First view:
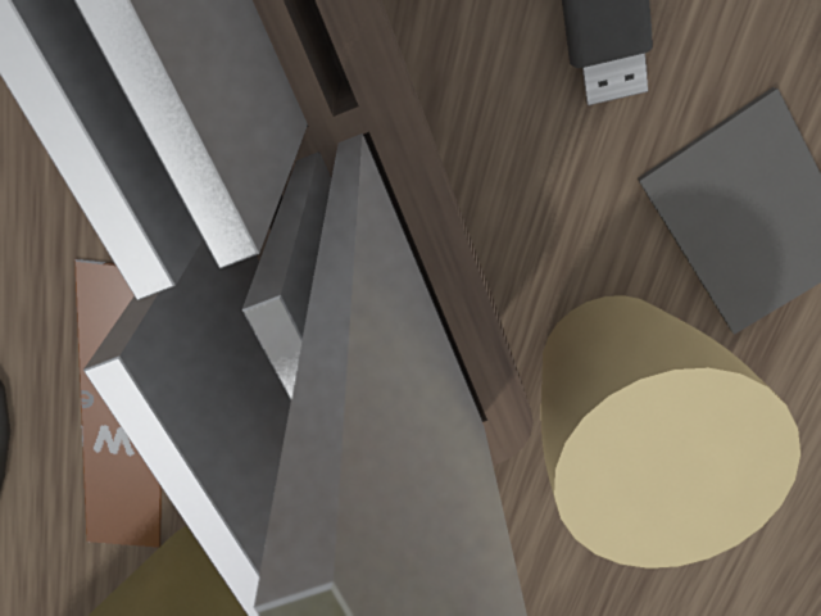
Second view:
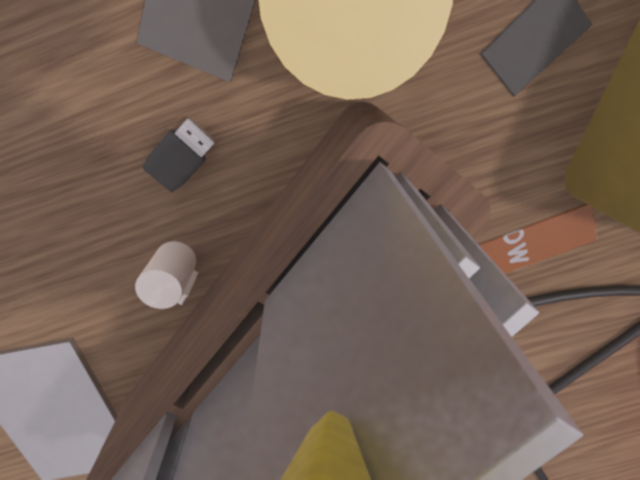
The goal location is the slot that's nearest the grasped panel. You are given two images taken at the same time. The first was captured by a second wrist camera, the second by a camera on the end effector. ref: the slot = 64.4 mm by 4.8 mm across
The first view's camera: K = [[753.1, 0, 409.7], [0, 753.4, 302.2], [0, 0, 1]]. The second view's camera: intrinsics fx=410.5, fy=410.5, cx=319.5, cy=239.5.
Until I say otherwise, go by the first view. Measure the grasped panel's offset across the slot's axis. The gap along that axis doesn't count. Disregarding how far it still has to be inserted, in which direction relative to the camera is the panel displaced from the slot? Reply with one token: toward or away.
toward
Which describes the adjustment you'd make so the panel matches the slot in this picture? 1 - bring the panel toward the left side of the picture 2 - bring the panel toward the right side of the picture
2
